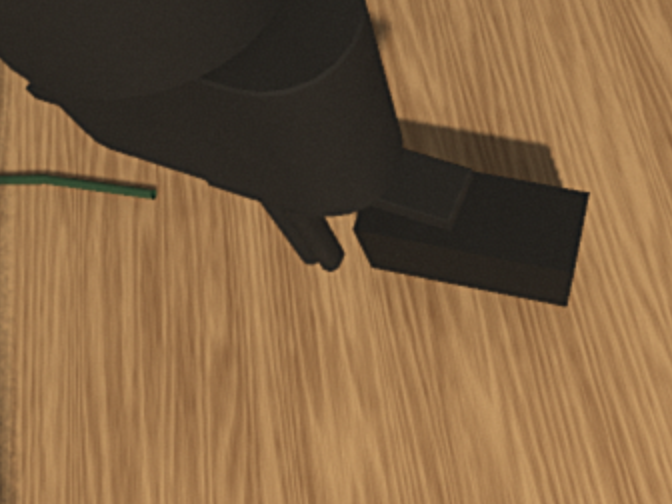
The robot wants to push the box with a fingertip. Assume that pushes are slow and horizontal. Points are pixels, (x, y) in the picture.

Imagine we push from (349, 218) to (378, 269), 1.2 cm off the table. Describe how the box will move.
It slides, and turns counterclockwise by about 15° (seen from above).
